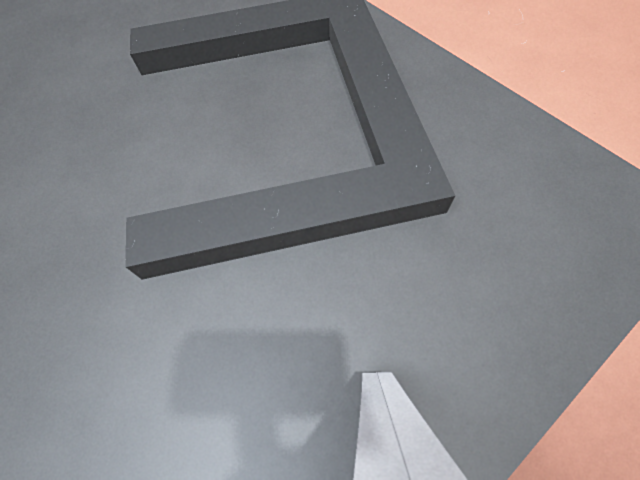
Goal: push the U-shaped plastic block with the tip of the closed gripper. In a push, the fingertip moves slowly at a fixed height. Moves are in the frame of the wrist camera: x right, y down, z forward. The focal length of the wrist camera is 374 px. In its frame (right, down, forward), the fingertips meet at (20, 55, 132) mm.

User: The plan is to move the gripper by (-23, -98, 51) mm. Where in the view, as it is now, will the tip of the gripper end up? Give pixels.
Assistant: (314, 152)

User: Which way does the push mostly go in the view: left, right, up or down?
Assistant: up

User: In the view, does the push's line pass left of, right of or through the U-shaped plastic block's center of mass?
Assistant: Through it

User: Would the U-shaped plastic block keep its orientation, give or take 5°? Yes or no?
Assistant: Yes

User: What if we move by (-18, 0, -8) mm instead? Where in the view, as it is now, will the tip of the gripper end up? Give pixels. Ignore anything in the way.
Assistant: (325, 406)
